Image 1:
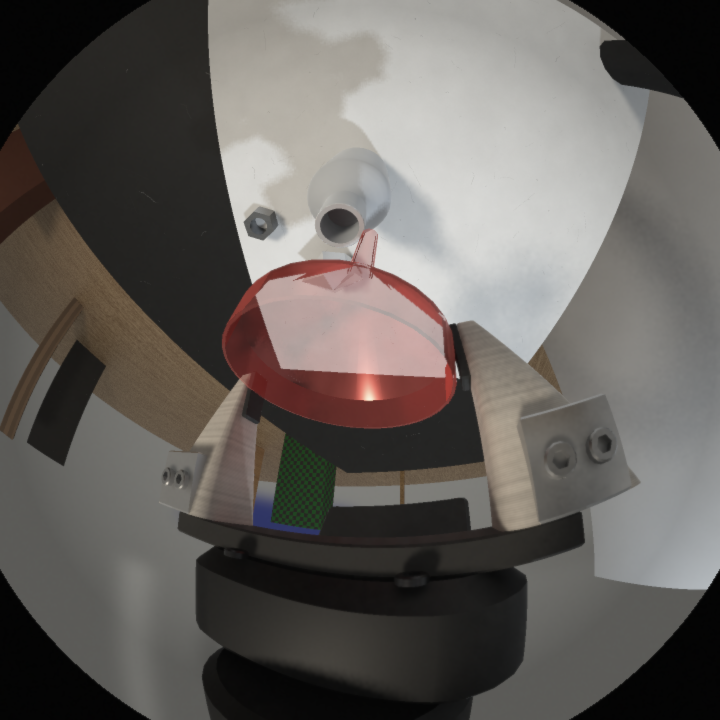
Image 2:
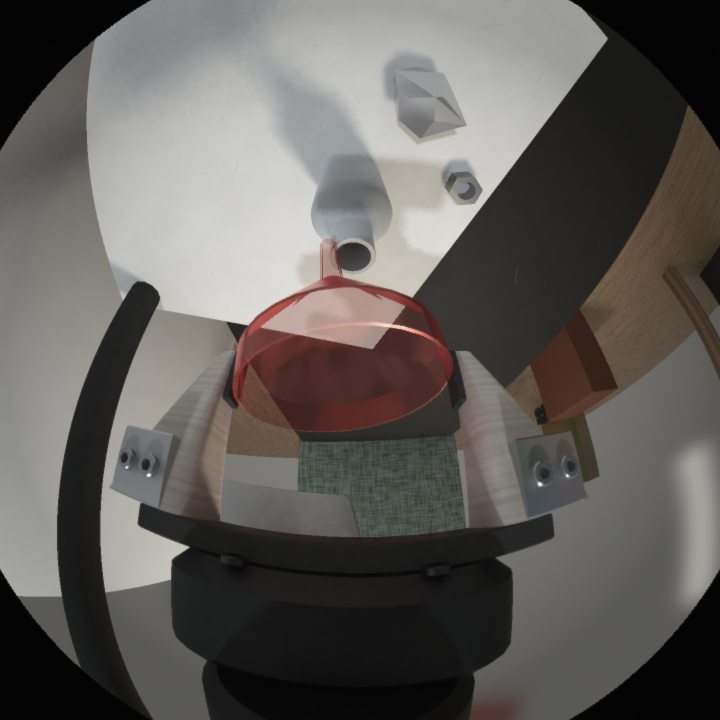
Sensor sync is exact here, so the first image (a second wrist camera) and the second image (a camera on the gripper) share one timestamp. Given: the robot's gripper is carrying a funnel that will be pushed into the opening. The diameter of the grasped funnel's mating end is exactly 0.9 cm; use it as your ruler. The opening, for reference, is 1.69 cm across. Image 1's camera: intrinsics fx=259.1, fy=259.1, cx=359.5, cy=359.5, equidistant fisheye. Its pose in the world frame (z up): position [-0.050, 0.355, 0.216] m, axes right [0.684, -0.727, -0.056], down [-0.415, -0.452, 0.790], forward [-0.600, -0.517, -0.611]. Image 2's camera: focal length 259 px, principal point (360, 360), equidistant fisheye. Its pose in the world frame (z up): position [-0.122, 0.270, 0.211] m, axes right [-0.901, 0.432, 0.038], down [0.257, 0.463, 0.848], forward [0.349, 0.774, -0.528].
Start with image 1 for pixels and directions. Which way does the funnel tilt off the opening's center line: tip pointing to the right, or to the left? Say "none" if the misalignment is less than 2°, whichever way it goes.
Right
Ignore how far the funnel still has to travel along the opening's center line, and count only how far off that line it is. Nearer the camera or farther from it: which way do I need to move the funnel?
Nearer the camera.
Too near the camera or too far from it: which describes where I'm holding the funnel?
Too far from it.
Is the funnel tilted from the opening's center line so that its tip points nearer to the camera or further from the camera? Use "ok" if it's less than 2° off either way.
Nearer
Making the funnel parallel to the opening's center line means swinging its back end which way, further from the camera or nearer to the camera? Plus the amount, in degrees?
Nearer, 4.2°
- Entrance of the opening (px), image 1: (339, 226)
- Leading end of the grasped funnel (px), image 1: (369, 235)
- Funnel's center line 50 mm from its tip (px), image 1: (349, 318)
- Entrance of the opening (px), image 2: (352, 257)
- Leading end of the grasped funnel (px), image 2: (328, 245)
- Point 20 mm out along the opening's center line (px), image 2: (353, 285)
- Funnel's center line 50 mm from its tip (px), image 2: (337, 330)
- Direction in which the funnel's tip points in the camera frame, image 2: [-0.14, -0.83, 0.54]
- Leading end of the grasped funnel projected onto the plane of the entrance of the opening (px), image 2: (328, 243)
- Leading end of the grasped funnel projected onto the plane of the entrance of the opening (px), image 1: (369, 234)
